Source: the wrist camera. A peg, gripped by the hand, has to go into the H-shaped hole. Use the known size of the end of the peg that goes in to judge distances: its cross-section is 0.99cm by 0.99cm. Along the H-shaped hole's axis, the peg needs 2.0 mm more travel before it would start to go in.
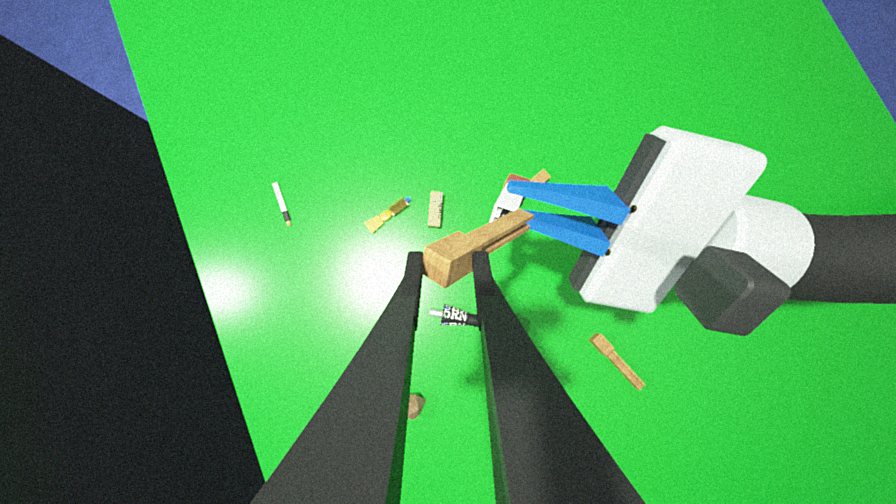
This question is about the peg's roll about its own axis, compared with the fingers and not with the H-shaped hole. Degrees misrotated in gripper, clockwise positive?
+11.9°
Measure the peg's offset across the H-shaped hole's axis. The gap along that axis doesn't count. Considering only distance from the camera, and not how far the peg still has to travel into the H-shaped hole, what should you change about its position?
Move it farther from the camera
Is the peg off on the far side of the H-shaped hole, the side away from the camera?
No
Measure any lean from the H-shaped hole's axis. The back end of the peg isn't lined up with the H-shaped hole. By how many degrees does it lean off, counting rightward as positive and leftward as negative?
-21.0°
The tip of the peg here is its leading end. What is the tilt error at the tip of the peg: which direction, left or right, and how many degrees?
Right, 21.0°
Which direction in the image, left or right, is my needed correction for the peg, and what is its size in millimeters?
Left, 12 mm
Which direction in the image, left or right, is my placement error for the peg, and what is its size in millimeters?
Right, 12 mm
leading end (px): [524, 219]
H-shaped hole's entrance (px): [503, 216]
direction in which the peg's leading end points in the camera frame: [0.63, -0.32, 0.71]
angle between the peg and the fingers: 39.9°
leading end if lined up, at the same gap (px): [502, 218]
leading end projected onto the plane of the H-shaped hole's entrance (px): [524, 217]
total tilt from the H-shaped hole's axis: 21.0°
